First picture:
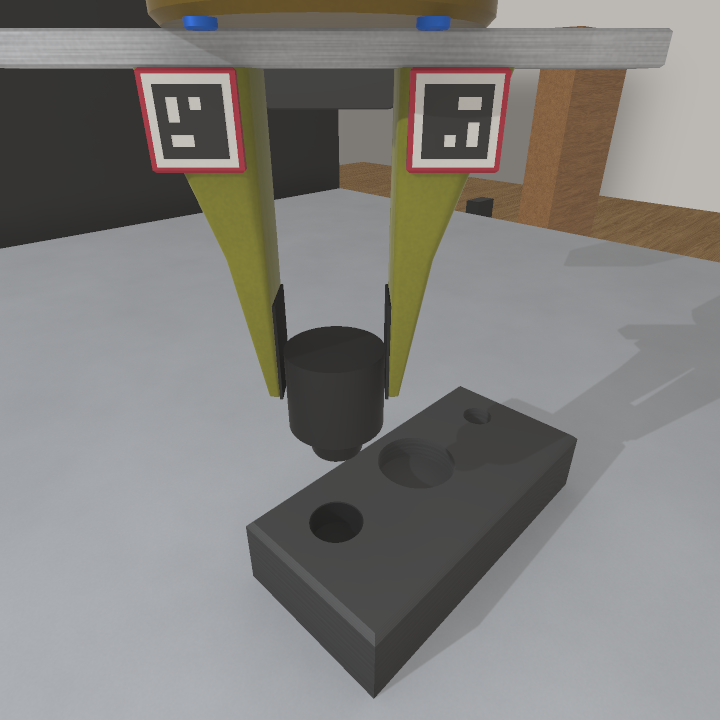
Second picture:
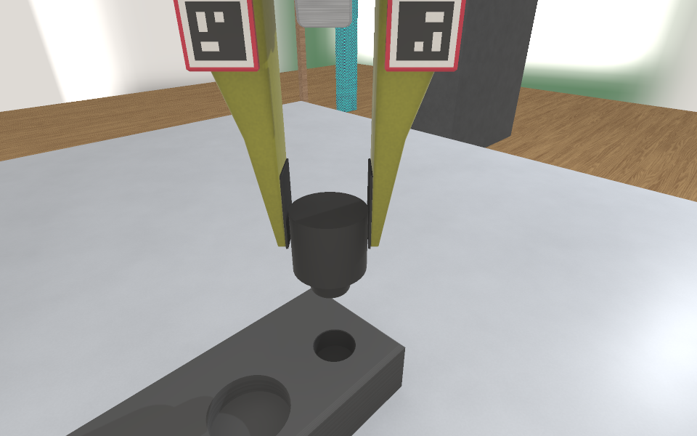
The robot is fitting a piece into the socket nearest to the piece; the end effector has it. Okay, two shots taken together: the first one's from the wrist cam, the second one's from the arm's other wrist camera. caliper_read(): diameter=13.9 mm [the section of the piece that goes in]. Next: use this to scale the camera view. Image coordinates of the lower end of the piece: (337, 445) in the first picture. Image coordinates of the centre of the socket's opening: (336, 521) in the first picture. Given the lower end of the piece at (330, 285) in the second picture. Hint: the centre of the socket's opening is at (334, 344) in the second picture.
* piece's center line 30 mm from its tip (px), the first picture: (334, 349)
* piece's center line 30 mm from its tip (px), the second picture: (328, 210)
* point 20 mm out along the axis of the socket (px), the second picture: (333, 304)
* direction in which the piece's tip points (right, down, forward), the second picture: [0.00, 0.88, 0.48]
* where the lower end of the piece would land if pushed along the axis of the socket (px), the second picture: (332, 344)
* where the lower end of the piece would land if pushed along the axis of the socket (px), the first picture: (339, 521)

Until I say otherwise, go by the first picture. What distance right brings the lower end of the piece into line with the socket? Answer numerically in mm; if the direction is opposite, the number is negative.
-1

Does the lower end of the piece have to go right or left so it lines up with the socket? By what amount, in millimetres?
left, 1 mm
